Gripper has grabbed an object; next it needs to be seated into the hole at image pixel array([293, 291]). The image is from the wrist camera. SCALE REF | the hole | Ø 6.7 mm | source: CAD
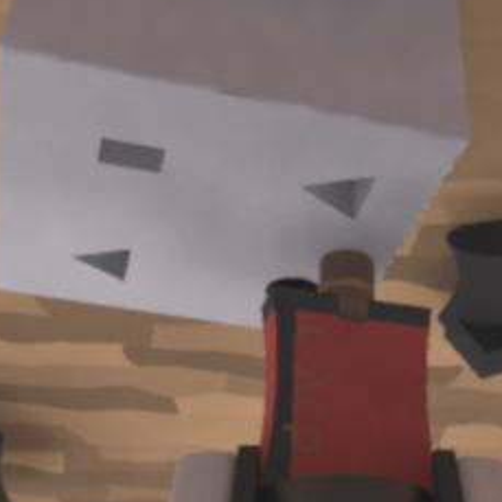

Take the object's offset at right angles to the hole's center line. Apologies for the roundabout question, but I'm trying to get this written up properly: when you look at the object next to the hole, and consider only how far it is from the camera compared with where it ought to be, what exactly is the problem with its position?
It's too close to the camera
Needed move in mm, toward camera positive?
-7.5 mm
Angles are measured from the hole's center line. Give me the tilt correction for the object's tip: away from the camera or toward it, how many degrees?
Away from the camera, 3°
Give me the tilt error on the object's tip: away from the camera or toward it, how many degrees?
Toward the camera, 3°
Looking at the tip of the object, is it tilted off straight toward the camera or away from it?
Toward
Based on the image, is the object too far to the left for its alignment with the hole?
No
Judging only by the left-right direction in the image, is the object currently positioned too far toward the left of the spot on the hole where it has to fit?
No
